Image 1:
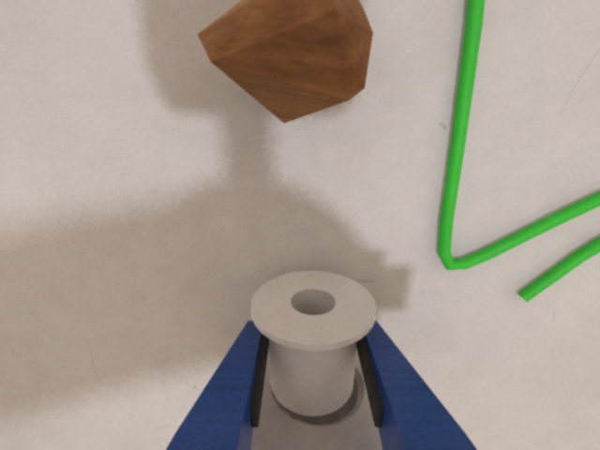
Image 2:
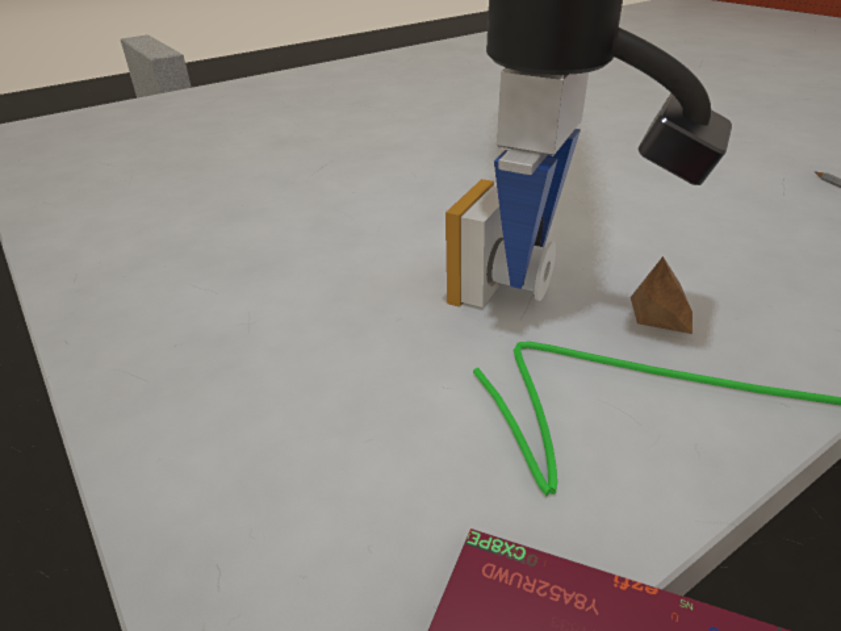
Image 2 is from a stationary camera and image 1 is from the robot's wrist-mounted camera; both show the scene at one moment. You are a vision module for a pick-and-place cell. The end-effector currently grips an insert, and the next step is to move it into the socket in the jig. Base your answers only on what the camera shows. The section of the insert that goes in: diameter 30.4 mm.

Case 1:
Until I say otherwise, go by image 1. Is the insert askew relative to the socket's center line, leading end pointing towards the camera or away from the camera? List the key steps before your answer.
If it were straight, the insert would be seen about 41° from end-on
It's seen about 43° from end-on
Its back end leans 43 - 41 = 2° away from the camera, so its leading end points towards the camera
=> towards
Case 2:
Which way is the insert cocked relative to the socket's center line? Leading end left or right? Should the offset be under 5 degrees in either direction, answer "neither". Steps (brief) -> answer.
Leading end at [311, 378]
30 mm back along its center line: [312, 310]
If it were straight, that would be at [316, 312]
The difference has a component of 3.6 px left
At about 3.0 px/mm, that's 3.6 / 3.0 = 1.2 mm
Its back end leans asin(1.2 / 30) = 2° that way, so its leading end points right
=> neither
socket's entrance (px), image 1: [317, 381]
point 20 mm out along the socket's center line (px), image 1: [320, 339]
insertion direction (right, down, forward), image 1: [-0.04, 0.92, 0.39]
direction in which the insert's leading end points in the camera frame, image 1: [0.00, 0.93, 0.36]
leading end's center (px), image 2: [499, 260]
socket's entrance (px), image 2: [496, 262]
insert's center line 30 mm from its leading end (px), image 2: [541, 270]
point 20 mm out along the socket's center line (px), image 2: [523, 268]
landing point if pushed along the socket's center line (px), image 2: [497, 259]
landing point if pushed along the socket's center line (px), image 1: [311, 381]
